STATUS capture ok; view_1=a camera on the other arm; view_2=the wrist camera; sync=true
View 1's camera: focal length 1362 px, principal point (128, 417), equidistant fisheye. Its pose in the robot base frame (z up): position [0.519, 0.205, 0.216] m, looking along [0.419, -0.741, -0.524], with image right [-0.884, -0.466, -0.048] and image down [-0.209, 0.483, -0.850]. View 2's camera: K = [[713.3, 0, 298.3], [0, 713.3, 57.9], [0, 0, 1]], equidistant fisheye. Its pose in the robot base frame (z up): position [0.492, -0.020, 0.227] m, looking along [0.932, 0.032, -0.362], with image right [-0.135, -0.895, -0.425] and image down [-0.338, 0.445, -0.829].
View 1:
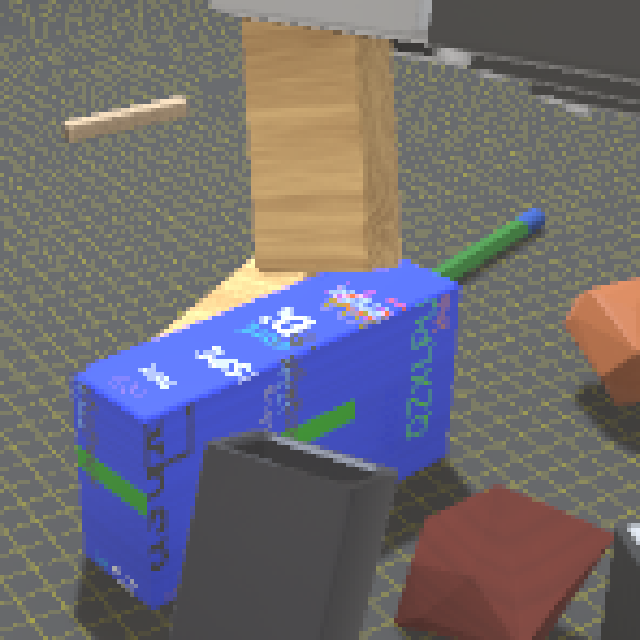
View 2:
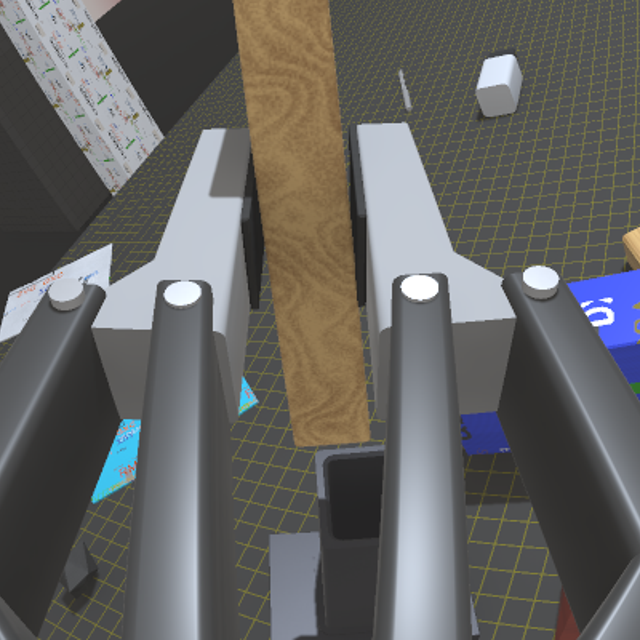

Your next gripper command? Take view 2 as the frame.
Swing the grasped peg's rear end 5 degrees right and 13 degrees closer to the camera, pivoting on its tip. Roll it 3 degrees counterclockwise, as seen from its rear end. Shift the grasped peg 0.0074 m right and 0.0018 m farther from the camera. Then guide it straight in.
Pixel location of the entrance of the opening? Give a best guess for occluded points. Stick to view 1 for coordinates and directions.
(303, 456)
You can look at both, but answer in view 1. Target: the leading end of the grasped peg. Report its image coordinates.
(329, 271)
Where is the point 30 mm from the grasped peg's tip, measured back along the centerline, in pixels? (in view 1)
(320, 92)
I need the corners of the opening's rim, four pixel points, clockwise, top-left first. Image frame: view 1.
(222, 444), (266, 433), (382, 469), (344, 482)
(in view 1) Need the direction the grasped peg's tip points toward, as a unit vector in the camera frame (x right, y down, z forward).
[0.06, 0.99, 0.15]
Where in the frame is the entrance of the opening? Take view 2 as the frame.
(366, 494)
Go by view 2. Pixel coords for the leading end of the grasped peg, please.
(332, 415)
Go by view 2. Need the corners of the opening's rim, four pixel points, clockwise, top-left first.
(326, 458), (396, 452), (410, 531), (333, 539)
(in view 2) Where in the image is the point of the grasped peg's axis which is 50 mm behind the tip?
(306, 189)
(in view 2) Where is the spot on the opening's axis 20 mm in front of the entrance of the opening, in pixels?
(368, 447)
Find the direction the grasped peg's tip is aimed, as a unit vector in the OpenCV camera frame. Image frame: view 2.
[0.11, 0.98, 0.16]
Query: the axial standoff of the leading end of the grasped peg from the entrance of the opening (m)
0.0338 m
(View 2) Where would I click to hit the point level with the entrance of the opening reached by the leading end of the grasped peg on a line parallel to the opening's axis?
(334, 500)
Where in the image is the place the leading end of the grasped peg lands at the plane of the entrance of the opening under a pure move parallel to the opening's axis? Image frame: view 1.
(290, 464)
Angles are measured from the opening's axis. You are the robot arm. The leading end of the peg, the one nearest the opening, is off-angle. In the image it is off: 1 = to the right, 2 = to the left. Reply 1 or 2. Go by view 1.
1
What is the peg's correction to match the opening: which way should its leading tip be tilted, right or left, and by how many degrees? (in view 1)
Left, 14 degrees
